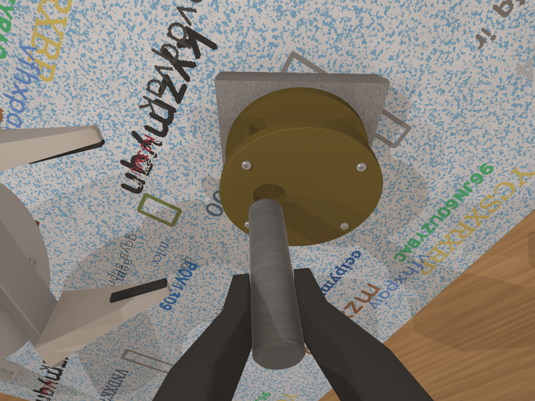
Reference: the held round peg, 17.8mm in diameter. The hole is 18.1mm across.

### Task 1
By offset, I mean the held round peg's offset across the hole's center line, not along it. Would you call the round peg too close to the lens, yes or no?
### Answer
No
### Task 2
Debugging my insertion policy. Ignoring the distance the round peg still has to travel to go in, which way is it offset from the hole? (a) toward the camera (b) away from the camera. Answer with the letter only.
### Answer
b
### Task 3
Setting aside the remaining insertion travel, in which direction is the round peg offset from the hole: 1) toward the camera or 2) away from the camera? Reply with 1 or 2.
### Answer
2
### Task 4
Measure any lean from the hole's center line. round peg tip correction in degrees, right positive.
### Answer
4
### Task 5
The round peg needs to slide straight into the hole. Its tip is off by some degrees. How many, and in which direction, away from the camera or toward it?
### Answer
8 degrees, away from the camera.
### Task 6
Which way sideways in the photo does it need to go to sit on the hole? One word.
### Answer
right
